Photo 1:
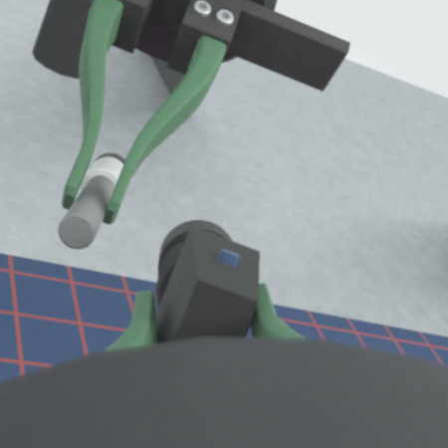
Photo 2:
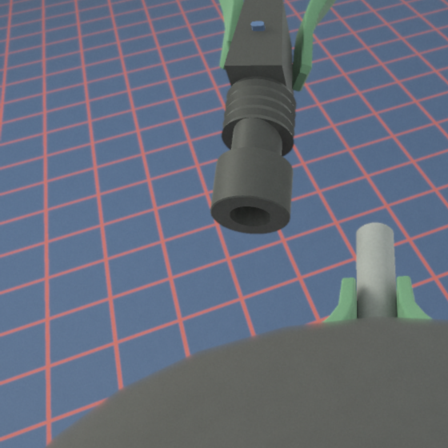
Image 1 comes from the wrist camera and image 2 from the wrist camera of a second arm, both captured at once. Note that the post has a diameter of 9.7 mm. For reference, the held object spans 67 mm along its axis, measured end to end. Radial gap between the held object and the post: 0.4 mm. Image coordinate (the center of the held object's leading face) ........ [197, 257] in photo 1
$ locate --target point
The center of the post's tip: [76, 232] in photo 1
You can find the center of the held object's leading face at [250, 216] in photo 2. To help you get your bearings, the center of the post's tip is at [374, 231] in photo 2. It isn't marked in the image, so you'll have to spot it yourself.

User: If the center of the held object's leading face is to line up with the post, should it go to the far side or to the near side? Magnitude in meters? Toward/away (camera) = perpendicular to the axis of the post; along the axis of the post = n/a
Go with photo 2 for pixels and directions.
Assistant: Far side, 0.0015 m
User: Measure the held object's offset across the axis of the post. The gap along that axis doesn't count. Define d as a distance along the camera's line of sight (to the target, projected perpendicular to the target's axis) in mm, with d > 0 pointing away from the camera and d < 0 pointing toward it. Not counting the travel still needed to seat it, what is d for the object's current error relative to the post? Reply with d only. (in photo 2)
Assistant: -1.5
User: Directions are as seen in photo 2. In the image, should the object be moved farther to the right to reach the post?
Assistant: Yes
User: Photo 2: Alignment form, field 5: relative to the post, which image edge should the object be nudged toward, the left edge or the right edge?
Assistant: Right edge
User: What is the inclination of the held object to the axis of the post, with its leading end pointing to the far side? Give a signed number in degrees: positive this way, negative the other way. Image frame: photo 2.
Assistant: 5
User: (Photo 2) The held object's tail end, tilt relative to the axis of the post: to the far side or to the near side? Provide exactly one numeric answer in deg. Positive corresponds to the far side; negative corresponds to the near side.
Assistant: -5
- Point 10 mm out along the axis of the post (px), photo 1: [70, 242]
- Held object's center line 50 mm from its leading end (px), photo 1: [204, 312]
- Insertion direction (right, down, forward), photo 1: [-0.02, -0.27, 0.96]
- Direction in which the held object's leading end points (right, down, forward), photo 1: [-0.03, -0.20, 0.98]
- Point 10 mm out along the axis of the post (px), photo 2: [373, 199]
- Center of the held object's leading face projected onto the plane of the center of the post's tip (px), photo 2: [249, 223]
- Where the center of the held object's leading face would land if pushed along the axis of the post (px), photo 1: [197, 255]
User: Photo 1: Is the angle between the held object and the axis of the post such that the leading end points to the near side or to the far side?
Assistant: Far side
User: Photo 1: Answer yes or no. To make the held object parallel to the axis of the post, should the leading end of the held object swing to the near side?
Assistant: Yes
